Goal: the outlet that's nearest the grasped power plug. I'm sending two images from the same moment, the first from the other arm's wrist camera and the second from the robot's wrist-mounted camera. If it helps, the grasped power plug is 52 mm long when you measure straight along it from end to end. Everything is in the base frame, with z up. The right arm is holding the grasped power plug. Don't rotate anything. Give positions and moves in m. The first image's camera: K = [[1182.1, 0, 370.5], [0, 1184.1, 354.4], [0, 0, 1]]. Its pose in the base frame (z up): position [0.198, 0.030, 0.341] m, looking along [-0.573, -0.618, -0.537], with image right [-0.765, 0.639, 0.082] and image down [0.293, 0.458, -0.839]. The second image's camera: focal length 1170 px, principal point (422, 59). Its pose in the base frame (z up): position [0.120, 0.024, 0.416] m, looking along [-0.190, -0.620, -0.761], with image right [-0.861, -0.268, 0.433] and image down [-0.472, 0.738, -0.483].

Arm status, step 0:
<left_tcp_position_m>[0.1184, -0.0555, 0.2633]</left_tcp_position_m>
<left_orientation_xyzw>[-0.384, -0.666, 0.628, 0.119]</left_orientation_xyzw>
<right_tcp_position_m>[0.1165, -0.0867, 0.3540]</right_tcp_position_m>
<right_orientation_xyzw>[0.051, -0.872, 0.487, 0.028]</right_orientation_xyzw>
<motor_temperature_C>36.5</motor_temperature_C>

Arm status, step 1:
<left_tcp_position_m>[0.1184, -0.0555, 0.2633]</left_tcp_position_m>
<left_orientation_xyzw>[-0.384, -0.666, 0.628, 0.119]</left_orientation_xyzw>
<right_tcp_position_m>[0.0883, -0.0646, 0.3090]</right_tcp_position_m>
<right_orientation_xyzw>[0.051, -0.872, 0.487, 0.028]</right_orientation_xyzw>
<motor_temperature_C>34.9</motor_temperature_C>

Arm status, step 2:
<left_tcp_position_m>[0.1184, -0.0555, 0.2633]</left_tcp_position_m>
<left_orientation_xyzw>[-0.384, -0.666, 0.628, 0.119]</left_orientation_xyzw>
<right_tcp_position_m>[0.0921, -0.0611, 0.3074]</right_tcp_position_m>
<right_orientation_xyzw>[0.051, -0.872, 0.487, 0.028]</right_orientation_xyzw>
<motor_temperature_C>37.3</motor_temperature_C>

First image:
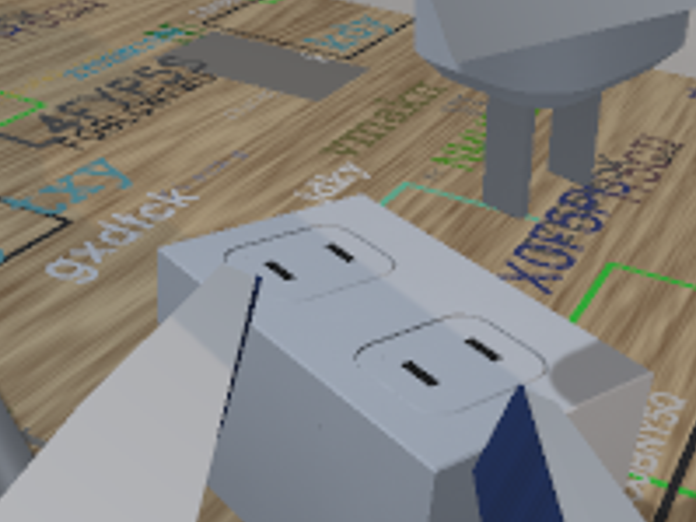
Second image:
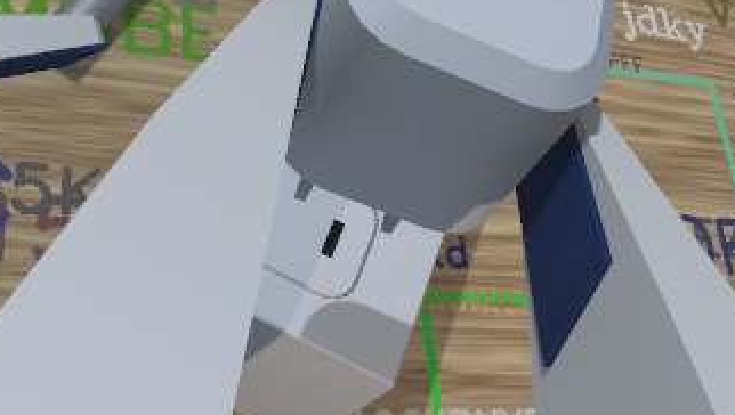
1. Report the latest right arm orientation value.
[0.051, -0.872, 0.487, 0.028]

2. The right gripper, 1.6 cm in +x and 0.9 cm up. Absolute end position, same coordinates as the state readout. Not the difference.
[0.1081, -0.0611, 0.3164]
